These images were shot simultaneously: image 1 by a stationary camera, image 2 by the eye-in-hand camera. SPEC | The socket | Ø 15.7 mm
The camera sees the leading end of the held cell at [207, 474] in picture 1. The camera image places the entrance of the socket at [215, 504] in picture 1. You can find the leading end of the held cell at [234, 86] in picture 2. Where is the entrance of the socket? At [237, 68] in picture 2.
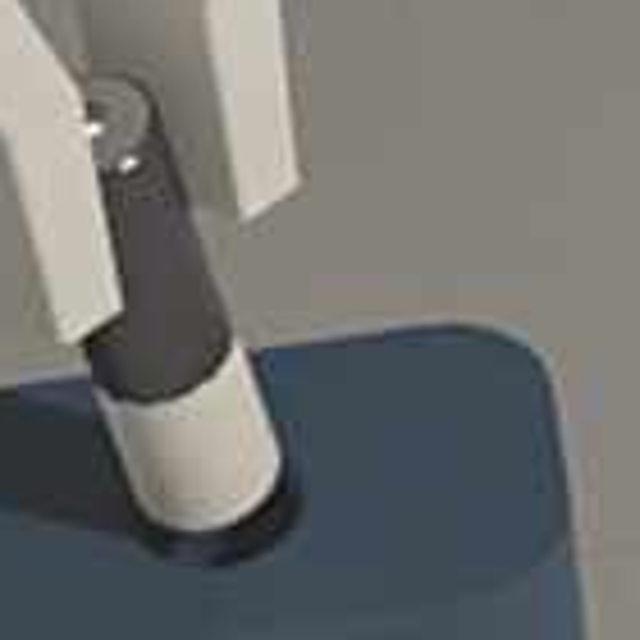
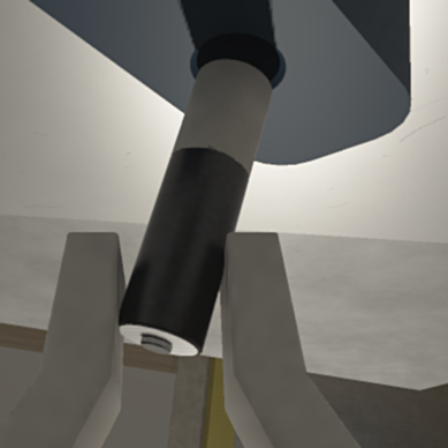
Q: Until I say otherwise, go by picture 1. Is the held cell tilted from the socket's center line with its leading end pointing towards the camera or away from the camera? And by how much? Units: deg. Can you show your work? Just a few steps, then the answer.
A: Leading end at [207, 474]
30 mm back along its center line: [133, 271]
If it were straight, that would be at [168, 242]
The difference has a component of 18.8 px towards the camera
At about 6.89 px/mm, that's 18.8 / 6.89 = 2.7 mm
Its back end leans asin(2.7 / 30) = 5° that way, so its leading end points away from the camera
So: Away, 5°
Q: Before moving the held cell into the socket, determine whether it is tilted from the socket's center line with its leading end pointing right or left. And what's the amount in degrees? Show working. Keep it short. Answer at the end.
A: Leading end at [207, 474]
30 mm back along its center line: [133, 271]
If it were straight, that would be at [168, 242]
The difference has a component of 39.6 px left
At about 10.69 px/mm, that's 39.6 / 10.69 = 3.7 mm
Its back end leans asin(3.7 / 30) = 7° that way, so its leading end points right
So: Right, 7°
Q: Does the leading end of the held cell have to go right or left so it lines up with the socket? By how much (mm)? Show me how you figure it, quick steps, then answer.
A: Leading end at [207, 474], socket at [215, 504]
Gap along the axis ≈ 4.2 mm
Pushed straight in, it lands at [213, 505]
Its miss has a component of 2.6 px left
Scale that way ≈ 10.27 px/mm
Offset = 2.6 / 10.27 = 0.3 mm
So: Right, 0.3 mm
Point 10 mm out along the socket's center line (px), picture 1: [203, 430]
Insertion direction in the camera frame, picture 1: [0.06, 0.83, 0.55]
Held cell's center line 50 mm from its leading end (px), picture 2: [157, 341]
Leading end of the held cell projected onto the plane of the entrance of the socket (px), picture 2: [236, 67]
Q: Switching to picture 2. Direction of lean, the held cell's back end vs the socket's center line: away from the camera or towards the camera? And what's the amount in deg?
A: Towards, 1°
